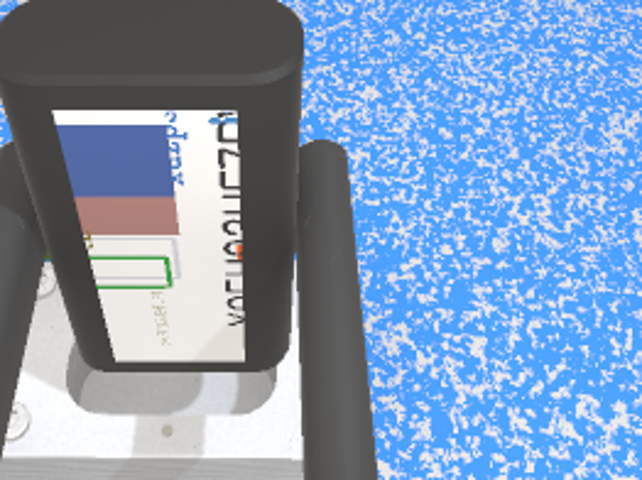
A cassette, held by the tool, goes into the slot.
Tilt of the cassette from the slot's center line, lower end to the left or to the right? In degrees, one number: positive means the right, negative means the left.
0.9
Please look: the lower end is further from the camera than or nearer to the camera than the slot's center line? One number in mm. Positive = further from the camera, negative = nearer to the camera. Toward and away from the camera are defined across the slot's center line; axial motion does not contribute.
-2.6
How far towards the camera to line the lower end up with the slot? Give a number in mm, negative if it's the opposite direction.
-2.6
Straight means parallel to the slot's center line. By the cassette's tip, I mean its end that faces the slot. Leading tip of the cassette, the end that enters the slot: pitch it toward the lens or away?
Away
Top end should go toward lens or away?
toward
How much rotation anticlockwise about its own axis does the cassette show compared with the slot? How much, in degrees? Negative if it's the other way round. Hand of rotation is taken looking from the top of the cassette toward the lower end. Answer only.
-0.1
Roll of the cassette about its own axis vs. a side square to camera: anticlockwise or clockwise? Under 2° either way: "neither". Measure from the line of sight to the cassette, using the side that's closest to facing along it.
Clockwise
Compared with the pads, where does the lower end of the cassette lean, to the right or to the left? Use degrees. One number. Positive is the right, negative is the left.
-0.1
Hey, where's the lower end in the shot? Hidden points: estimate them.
(185, 331)
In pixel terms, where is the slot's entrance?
(172, 365)
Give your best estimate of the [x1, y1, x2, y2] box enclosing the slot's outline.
[66, 318, 277, 415]
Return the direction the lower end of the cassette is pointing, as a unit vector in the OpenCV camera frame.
[0.00, 0.73, 0.68]
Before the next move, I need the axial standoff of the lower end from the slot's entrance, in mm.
17.4
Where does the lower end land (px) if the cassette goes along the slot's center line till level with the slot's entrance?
(189, 375)
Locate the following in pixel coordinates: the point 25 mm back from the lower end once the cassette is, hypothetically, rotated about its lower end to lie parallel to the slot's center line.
(178, 254)
